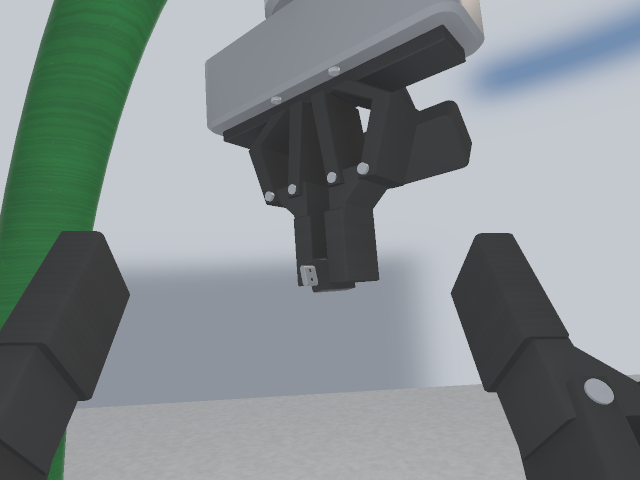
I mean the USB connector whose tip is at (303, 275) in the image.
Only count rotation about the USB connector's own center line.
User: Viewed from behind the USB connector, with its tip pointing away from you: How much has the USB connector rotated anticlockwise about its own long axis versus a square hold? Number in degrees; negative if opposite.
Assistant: -10

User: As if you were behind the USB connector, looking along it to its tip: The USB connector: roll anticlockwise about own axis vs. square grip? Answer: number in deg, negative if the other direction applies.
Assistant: -10

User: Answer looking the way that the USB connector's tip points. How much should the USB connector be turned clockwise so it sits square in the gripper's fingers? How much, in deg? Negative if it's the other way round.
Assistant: -10
